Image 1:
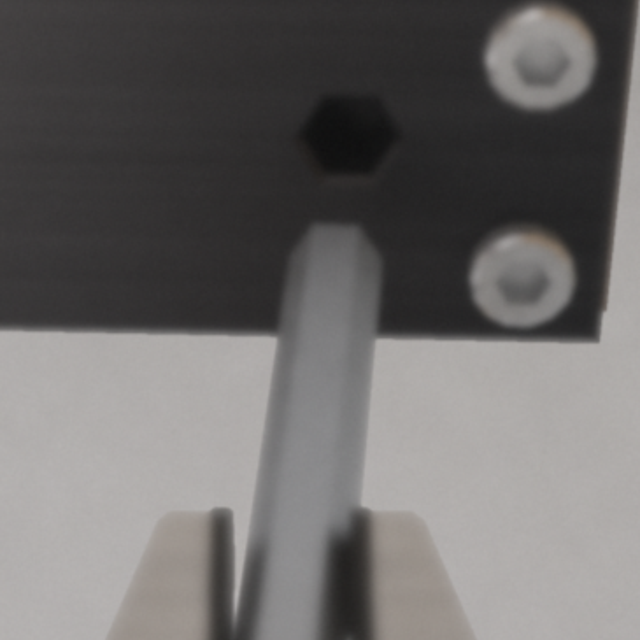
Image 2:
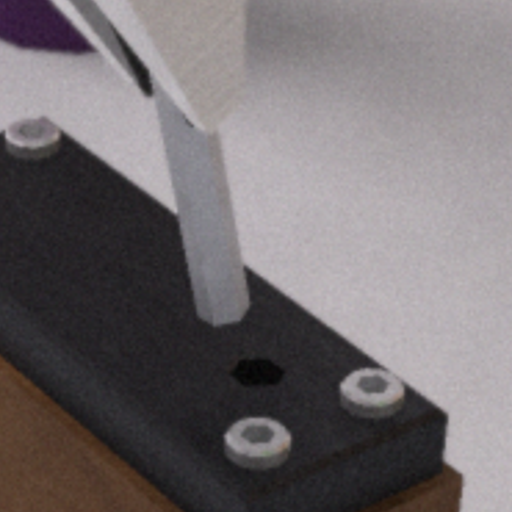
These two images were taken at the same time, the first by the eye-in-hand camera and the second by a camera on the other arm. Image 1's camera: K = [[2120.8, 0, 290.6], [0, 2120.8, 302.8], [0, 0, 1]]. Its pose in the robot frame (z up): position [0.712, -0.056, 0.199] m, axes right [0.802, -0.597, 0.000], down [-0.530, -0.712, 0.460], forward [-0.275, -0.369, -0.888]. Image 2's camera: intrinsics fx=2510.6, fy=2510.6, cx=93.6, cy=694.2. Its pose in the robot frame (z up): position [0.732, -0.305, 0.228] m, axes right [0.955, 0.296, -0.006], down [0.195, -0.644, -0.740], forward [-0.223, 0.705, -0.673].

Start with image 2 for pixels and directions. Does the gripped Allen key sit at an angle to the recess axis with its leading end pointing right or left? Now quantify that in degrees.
right, 10 deg

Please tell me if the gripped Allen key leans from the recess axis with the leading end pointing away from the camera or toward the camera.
away

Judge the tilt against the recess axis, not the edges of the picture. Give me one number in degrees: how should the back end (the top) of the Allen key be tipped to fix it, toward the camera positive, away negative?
-2°

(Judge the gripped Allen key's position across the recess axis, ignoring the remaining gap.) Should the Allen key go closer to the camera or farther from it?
Farther
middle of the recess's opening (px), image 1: (349, 141)
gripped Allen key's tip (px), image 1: (336, 255)
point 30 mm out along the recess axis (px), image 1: (365, 388)
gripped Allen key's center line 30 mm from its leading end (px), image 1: (291, 629)
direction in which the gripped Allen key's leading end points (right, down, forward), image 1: [0.09, -0.60, 0.80]
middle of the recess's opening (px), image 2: (257, 368)
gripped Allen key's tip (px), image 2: (224, 312)
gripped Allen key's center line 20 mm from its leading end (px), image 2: (191, 139)
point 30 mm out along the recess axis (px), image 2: (269, 103)
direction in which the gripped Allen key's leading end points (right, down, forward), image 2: [0.19, 0.71, 0.68]
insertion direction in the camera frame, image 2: [0.01, 0.74, 0.67]
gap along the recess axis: 0.8 cm
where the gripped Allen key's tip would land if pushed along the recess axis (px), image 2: (222, 377)
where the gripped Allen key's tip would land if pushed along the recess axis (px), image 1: (333, 198)
